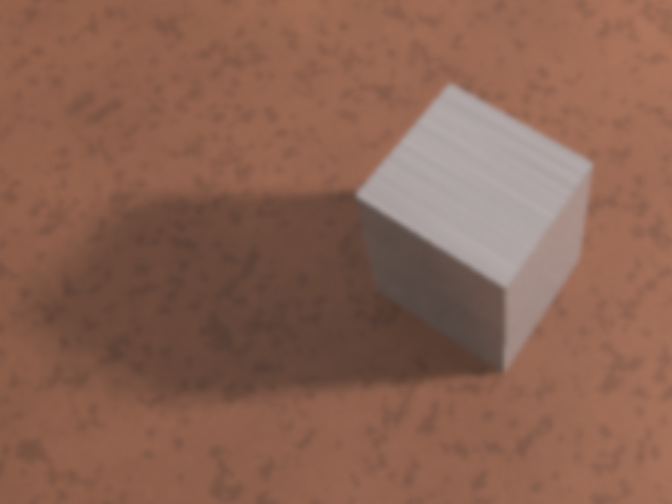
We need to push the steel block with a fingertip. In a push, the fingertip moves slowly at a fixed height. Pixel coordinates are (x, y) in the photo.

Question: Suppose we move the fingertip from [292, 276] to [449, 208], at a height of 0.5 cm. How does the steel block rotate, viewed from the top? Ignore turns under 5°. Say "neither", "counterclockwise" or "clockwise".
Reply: clockwise

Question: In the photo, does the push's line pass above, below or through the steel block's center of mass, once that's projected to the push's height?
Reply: Above it

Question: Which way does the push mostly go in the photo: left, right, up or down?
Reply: right
